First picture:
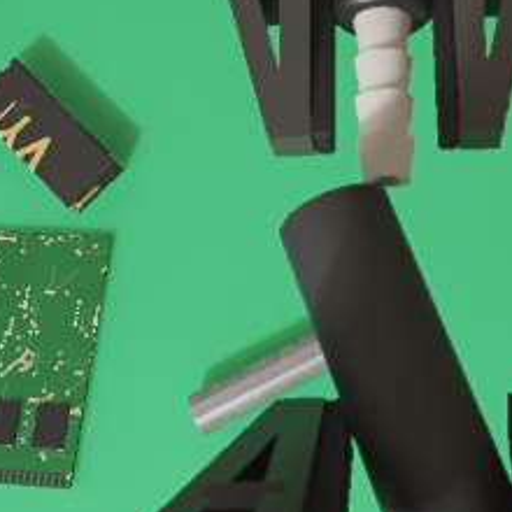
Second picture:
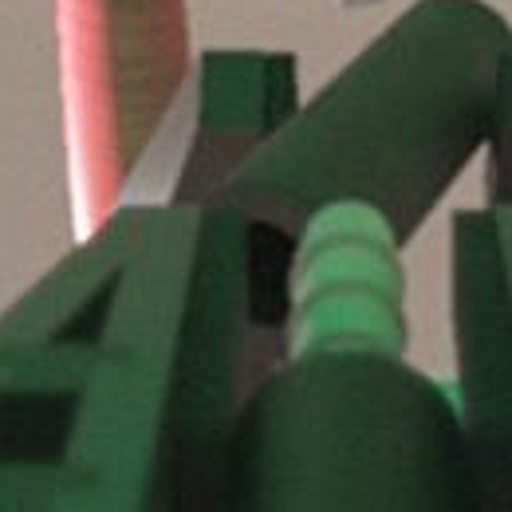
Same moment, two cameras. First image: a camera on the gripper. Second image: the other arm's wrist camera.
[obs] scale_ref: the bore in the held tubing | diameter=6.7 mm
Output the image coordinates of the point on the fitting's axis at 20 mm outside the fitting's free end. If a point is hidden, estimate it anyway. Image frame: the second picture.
(348, 86)

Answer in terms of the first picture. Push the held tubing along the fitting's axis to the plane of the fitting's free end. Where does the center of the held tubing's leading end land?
(332, 169)

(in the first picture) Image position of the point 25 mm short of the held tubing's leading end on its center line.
(434, 465)

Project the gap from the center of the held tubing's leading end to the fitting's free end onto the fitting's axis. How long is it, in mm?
4.3 mm

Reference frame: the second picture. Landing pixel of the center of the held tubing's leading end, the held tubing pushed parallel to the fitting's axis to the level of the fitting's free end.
(258, 314)

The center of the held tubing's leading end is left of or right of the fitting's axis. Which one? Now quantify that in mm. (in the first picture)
Left, 5.4 mm

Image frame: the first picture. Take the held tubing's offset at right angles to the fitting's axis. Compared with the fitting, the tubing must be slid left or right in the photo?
Right

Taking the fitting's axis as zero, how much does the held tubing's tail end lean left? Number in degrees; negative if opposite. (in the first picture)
-20.2

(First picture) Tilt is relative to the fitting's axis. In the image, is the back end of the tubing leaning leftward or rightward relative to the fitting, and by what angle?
Rightward, 20.2°

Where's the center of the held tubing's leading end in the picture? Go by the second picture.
(262, 273)

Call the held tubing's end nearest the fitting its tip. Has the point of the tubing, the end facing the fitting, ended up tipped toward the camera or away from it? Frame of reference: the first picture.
Away from it

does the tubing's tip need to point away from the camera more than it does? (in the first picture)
no

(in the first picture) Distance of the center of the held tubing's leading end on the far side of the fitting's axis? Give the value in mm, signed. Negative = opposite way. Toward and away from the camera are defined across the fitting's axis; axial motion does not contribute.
-4.2

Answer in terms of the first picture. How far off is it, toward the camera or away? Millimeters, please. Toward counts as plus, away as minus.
+4.2 mm

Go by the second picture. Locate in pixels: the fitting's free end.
(348, 242)

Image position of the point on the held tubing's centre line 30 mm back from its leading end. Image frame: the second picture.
(421, 99)

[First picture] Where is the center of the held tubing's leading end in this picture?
(332, 211)

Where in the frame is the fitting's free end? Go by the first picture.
(386, 181)

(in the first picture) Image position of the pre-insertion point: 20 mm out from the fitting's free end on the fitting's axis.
(391, 385)

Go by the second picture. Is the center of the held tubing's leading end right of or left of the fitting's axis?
Left
